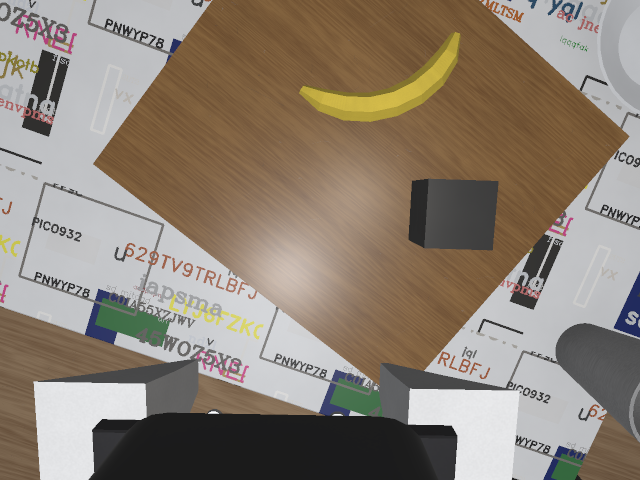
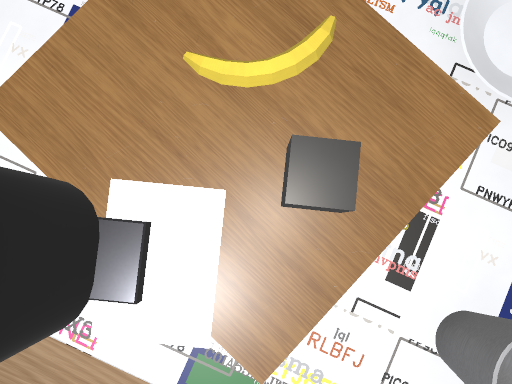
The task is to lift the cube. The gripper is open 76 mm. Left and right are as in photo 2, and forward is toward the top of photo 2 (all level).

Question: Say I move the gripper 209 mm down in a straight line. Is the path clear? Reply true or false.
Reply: true
